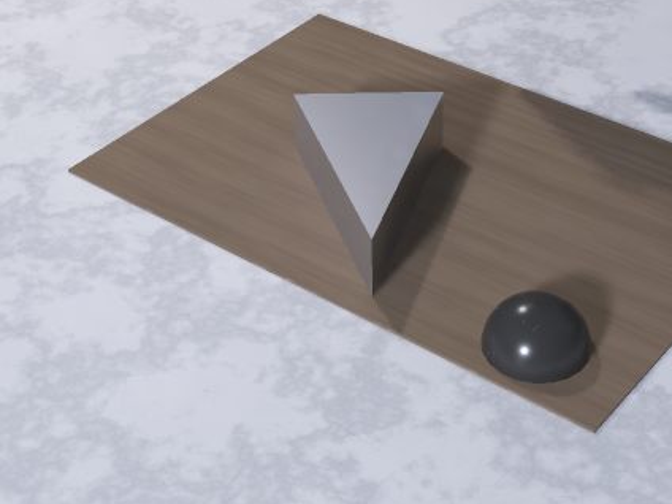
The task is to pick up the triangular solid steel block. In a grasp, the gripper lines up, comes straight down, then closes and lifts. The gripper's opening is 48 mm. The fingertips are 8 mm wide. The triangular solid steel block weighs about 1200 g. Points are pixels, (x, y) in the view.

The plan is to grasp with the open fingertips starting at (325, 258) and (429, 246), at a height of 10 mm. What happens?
It swings in the fingers, since they grip too far from its center of mass.
